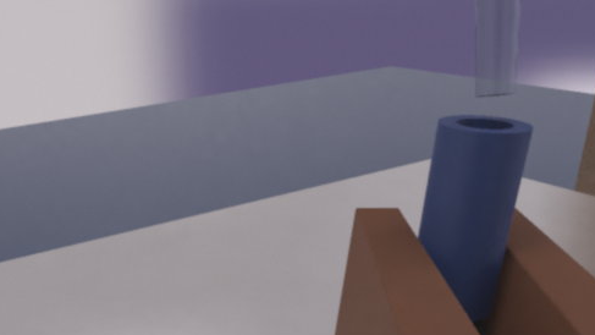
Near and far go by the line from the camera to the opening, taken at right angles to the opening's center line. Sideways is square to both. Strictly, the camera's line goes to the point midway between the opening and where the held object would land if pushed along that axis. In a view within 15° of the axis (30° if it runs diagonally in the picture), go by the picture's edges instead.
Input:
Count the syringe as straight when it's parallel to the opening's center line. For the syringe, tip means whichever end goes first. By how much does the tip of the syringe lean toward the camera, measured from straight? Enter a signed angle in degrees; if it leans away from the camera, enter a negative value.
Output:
6°

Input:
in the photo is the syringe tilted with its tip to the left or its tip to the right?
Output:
right
